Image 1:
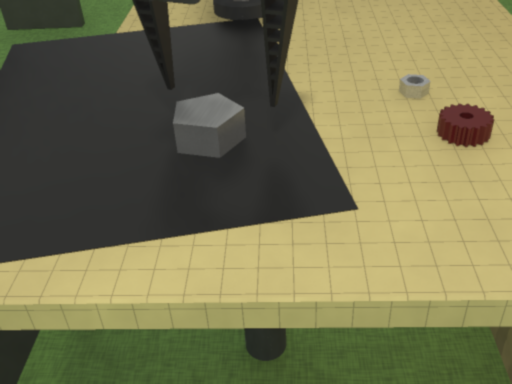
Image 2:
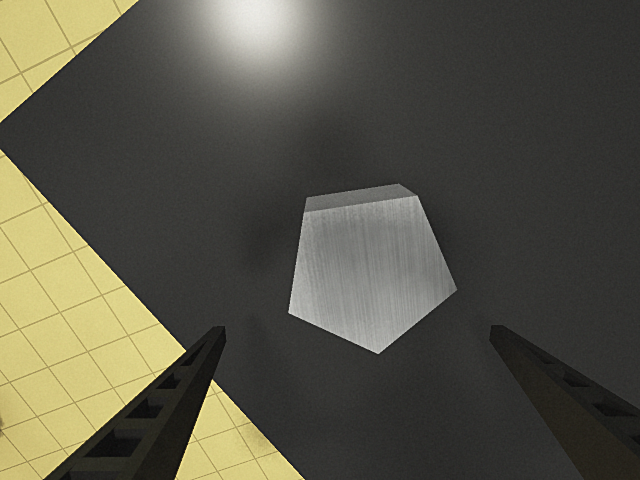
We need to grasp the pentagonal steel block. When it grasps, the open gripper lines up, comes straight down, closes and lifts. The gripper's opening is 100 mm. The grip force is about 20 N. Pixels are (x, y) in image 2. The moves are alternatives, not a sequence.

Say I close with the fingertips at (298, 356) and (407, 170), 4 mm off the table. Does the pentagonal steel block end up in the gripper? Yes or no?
Yes

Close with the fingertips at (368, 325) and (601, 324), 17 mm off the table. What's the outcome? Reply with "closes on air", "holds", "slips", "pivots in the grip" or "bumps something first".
bumps something first

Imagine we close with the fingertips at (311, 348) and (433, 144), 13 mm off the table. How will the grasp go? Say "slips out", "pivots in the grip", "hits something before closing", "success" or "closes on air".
success

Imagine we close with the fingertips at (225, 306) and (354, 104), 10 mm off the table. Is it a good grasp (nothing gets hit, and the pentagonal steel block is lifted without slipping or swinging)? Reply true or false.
false

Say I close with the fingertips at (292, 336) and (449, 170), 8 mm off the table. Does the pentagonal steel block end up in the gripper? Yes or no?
Yes

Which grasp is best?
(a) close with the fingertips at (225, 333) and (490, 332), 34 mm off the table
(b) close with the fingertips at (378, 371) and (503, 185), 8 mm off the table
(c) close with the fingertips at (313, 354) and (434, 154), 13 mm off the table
(c)

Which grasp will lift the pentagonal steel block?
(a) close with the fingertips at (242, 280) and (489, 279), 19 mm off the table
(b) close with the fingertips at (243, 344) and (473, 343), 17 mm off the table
(a)

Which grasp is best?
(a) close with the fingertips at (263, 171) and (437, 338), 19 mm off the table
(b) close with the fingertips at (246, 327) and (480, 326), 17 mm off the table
(a)
